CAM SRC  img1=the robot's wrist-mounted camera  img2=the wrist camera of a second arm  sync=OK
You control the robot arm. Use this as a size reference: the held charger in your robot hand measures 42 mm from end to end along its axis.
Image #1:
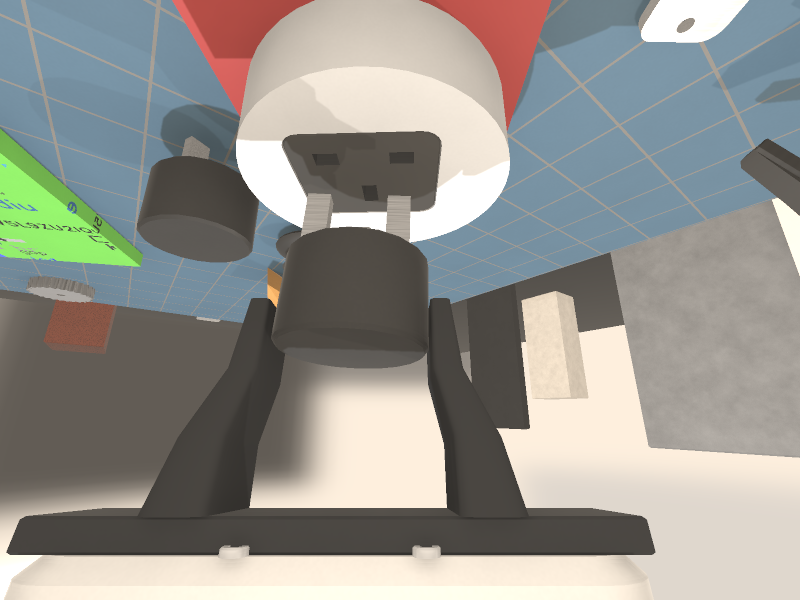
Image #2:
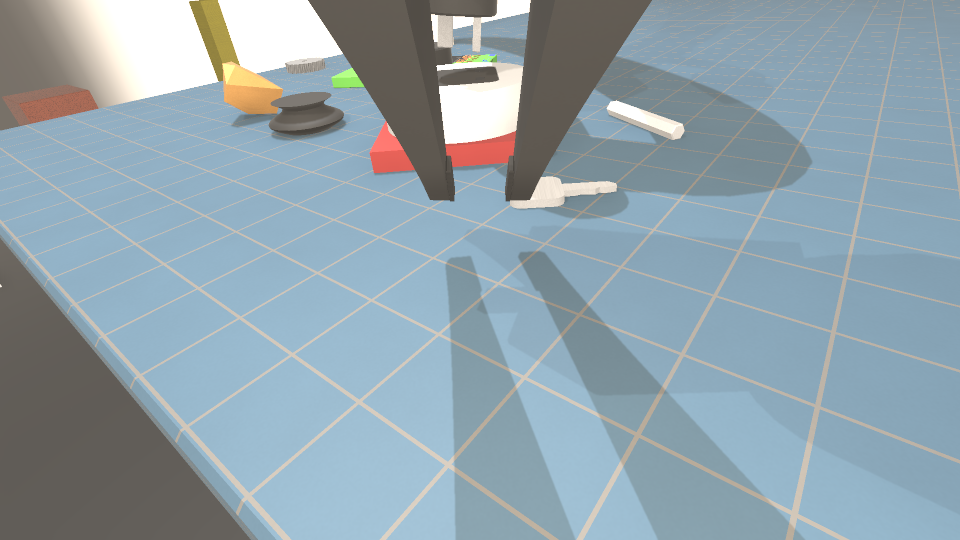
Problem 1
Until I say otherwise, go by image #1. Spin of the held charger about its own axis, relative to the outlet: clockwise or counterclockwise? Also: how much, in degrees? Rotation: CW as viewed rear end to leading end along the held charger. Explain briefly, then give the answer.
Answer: Across its leading end, its midline runs from [317, 217] to [409, 220]
Matched to the outlet, that would run from [317, 218] to [409, 219]
So it's rolled about 2° clockwise
Answer: Clockwise, 2°
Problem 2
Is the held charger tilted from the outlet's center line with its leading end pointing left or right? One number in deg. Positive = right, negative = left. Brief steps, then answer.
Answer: Leading end at [363, 219]
30 mm back along its center line: [355, 309]
If it were straight, that would be at [360, 313]
The difference has a component of 4.9 px left
At about 3.66 px/mm, that's 4.9 / 3.66 = 1.3 mm
Its rear end leans asin(1.3 / 30) = 2° that way, so its leading end points right
Answer: 2
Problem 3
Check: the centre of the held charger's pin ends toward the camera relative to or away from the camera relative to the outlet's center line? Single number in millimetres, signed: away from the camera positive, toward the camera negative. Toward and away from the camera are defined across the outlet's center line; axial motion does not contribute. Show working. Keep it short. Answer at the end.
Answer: Image #1: leading end at [363, 219], outlet at [367, 179]
Image #2: leading end at [459, 48], outlet at [462, 75]
Let g be the gap along the axis, d the offset away from image #1's camera, and s the offset to the right in image #1
s ≈ -0.9 mm
In image #1 it looks 11.6 mm out along the axis: 0.81 g + 0.59 d = 11.6
In image #2 it looks -0.5 mm across the axis (right is positive): -0.99 d - 0.17 s = -0.5
Solving: g = 13.8 mm, d = 0.7 mm
Answer: 0.7
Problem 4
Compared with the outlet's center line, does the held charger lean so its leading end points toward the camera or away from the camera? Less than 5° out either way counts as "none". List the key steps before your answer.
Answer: If it were straight, the held charger would be seen about 60° from end-on
It's seen about 53° from end-on
Its rear end leans 60 - 53 = 7° toward the camera, so its leading end points away from the camera
Answer: Away
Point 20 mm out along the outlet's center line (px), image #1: [365, 236]
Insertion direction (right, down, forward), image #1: [0.00, -0.95, 0.30]
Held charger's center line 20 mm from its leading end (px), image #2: [459, 5]
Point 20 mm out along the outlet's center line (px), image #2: [458, 35]
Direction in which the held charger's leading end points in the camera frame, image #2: [-0.04, 0.84, 0.53]
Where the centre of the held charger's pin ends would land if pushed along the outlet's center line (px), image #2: [461, 75]
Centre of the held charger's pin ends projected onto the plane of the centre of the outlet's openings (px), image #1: [364, 180]
